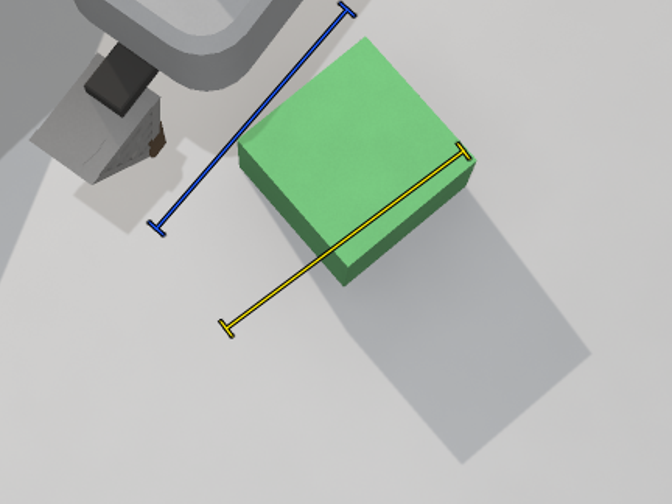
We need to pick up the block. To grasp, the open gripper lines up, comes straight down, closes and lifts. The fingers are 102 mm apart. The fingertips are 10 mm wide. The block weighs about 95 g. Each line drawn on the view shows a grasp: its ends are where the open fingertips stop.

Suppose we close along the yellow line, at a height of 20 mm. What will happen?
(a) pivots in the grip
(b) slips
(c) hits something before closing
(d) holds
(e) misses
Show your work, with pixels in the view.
Open fingertips: (226, 328) and (463, 151)
Way in: clear.
The fingers overlap it by 12 mm from their tips.
Width at the pads: 57 mm
Once gripped, the pads press on it about 5° from head-on.
Weight: about 95 g
Center of mass: (354, 163), 20 mm horizontally from the middle of where it's gripped
The pads can hold that.
Answer: d
